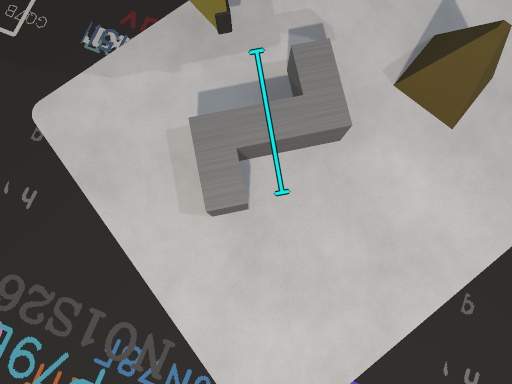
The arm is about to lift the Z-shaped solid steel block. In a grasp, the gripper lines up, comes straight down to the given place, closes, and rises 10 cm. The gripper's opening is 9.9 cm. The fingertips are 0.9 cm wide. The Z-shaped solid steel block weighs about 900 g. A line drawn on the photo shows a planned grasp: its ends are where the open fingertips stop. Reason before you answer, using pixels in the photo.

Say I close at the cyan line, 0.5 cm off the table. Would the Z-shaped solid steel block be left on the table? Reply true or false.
Open fingertips: [256, 51] and [282, 192]
Way in: clear.
The fingers overlap it by 2.5 cm from their tips.
Width at the pads: 2.3 cm
Once gripped, the pads press on it head-on.
Weight: about 900 g
Center of mass: [269, 129], 0.2 cm horizontally from the middle of where it's gripped
The pads can hold that.
Answer: false
